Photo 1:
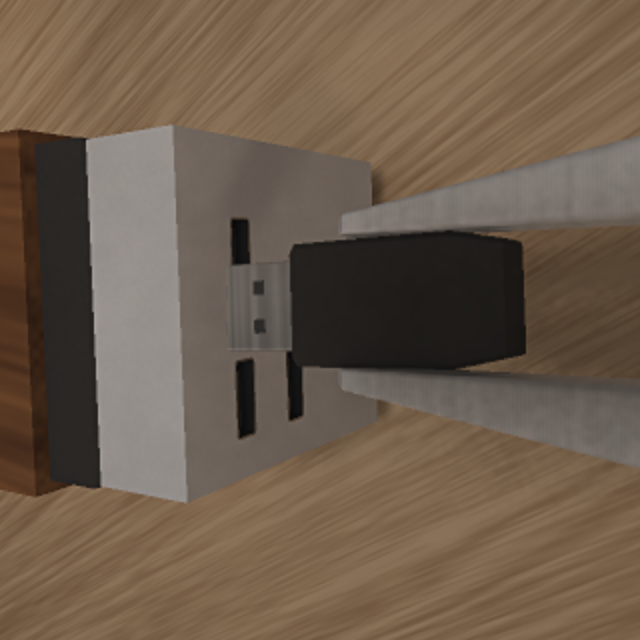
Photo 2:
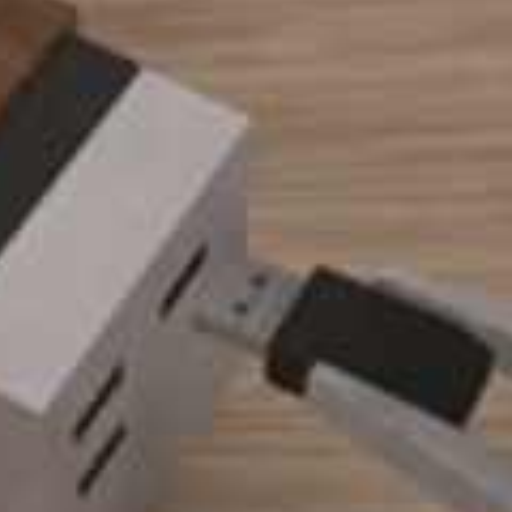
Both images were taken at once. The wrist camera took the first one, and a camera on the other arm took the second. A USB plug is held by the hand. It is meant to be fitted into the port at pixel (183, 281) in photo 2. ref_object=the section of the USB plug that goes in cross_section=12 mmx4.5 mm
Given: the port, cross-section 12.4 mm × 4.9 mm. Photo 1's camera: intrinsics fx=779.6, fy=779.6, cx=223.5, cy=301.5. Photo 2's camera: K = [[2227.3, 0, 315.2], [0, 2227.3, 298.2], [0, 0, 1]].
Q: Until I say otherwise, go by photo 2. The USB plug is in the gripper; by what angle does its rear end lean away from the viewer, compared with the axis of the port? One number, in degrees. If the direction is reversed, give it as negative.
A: 0.9
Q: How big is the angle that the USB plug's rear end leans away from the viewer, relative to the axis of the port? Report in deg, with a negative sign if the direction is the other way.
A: 0.9
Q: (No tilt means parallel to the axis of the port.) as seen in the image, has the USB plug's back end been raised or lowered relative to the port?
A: it's been raised.
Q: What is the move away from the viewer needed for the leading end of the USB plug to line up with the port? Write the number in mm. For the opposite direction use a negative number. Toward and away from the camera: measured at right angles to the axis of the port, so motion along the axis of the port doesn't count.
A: 16
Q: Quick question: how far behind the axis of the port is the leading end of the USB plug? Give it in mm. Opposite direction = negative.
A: -16
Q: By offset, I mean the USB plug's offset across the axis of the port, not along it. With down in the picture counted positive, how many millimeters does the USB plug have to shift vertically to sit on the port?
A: 1 mm
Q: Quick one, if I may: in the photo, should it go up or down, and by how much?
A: Down, 1 mm
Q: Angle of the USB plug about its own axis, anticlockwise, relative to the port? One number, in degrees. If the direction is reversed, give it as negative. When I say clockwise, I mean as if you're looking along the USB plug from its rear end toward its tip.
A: -3.5
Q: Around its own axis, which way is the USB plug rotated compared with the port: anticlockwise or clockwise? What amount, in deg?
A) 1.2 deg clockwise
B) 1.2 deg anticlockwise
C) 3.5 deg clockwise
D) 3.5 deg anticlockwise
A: C
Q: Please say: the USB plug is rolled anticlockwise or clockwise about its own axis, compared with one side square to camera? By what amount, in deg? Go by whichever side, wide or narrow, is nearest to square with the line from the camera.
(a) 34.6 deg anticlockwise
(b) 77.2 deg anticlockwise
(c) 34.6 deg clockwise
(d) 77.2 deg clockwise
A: c
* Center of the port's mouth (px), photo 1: (240, 257)
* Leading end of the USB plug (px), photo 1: (234, 308)
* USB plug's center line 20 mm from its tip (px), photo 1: (362, 303)
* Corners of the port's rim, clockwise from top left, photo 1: (230, 218), (248, 219), (250, 294), (233, 295)
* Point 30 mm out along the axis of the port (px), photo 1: (415, 250)
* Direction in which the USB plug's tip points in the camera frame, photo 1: [-0.80, 0.03, 0.59]
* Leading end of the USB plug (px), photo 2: (210, 287)
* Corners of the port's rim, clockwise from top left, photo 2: (204, 241), (204, 260), (161, 322), (161, 303)
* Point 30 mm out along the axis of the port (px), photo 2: (368, 370)
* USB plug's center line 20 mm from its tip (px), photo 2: (343, 345)
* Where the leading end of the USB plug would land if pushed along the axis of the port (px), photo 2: (156, 261)
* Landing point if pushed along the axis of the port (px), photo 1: (187, 307)
